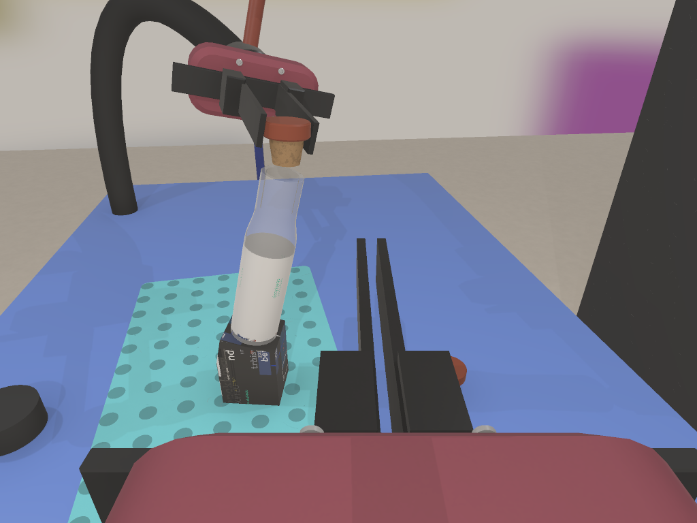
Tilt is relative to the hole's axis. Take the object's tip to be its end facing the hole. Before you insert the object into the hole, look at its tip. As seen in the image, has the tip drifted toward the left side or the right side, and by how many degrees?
The right side, 10 degrees
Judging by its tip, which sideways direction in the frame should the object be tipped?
Left
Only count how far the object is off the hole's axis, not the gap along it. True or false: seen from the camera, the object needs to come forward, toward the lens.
False
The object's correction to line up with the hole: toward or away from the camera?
Away
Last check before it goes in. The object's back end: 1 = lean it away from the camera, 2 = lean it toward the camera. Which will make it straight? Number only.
2
